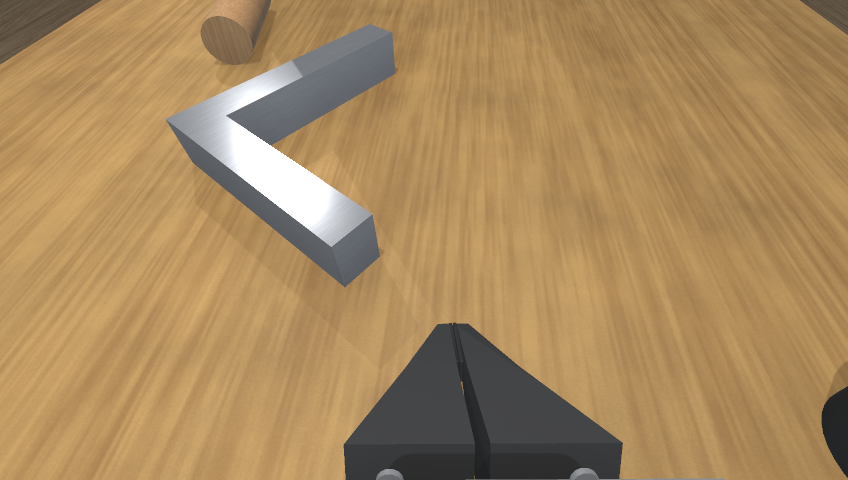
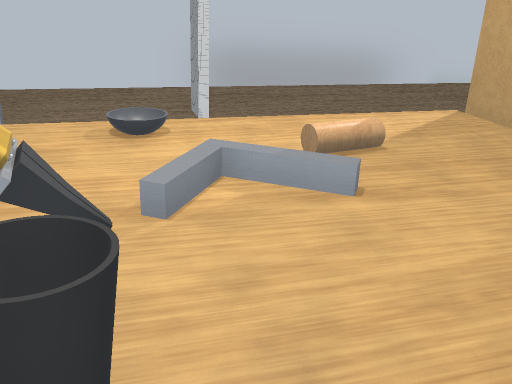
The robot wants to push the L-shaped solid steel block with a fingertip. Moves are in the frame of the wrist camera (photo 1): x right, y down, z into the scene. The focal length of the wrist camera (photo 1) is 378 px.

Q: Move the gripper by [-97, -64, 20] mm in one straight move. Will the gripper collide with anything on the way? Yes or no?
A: Yes
